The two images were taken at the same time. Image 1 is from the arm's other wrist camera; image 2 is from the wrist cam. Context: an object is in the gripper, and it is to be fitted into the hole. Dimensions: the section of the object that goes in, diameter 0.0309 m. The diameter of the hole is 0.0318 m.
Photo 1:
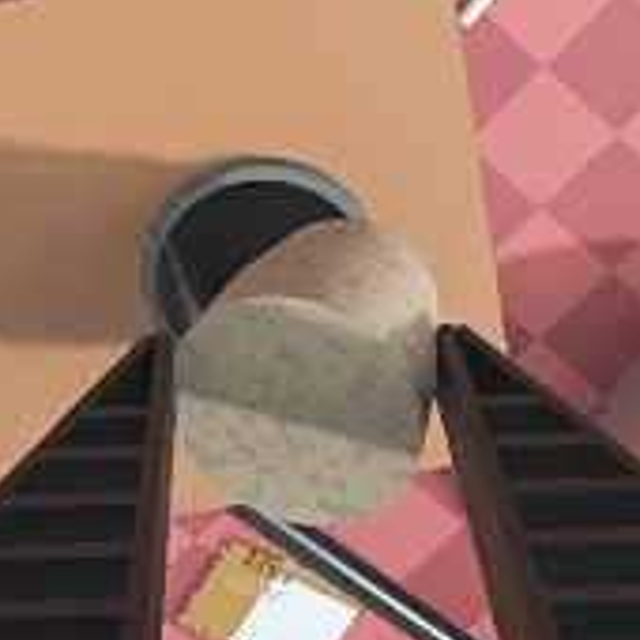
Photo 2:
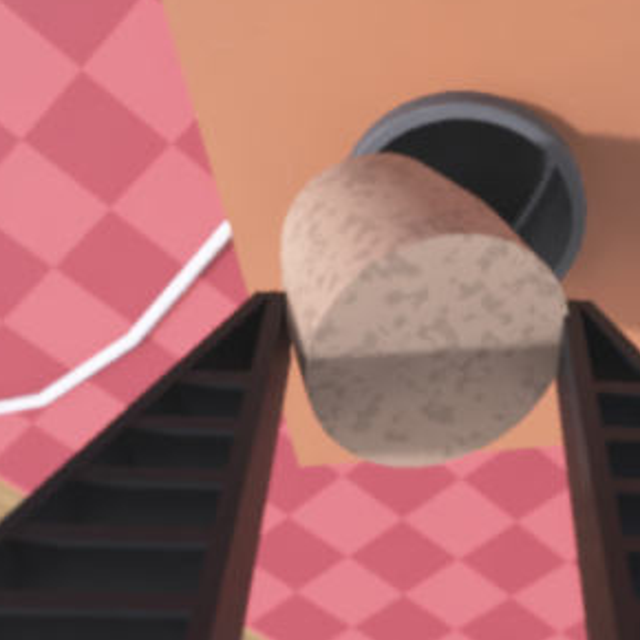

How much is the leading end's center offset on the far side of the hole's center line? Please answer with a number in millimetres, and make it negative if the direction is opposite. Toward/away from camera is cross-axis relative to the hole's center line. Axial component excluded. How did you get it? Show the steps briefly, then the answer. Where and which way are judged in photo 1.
Photo 1: leading end at (351, 298), hole at (262, 279)
Photo 2: leading end at (370, 238), hole at (461, 222)
Let g be the gap along the axis, d the offset away from photo 1's camera, and s the offset to the right in photo 1
s ≈ 12.3 mm
In photo 1 it looks 3.9 mm out along the axis: 0.44 g + 0.9 d - 0.07 s = 3.9
In photo 2 it looks 2.4 mm out along the axis: 0.5 g - 0.86 d + 0.1 s = 2.4
Solving: g = 6.2 mm, d = 2.3 mm
So: 2.3

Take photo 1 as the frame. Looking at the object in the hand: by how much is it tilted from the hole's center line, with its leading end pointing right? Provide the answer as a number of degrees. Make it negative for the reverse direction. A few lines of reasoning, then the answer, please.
Leading end at (351, 298)
30 mm back along its center line: (291, 413)
If it were straight, that would be at (378, 410)
The difference has a component of 85.9 px left
At about 8.19 px/mm, that's 85.9 / 8.19 = 10.5 mm
Its rear end leans asin(10.5 / 30) = 20° that way, so its leading end points right
So: 20

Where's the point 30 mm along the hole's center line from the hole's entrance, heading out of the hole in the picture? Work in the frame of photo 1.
(273, 384)

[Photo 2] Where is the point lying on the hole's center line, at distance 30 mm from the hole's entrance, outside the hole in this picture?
(458, 347)

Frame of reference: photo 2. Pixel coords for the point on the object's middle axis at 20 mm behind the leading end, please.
(415, 313)

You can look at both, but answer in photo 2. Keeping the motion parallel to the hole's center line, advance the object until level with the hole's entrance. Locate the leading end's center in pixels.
(374, 215)

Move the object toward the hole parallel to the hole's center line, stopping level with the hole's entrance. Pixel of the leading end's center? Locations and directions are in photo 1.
(346, 279)

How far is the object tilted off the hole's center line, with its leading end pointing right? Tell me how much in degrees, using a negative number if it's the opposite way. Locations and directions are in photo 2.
-20

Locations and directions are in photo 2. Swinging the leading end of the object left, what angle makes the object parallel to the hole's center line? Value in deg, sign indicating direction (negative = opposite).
-20
